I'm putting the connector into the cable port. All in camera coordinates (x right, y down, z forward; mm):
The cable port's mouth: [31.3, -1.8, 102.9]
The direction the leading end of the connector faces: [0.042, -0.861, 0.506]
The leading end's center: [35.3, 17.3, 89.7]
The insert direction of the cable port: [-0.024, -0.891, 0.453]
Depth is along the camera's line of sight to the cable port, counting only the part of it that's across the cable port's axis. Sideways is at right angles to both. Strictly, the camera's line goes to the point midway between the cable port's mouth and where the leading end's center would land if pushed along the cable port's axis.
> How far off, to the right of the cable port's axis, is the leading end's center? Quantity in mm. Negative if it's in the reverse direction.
4
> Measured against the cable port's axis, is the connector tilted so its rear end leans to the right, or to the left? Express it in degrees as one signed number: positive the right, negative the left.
-2
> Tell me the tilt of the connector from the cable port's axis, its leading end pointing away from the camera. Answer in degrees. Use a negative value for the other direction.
5
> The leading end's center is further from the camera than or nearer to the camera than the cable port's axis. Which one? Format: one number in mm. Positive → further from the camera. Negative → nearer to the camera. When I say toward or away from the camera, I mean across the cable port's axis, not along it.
-2
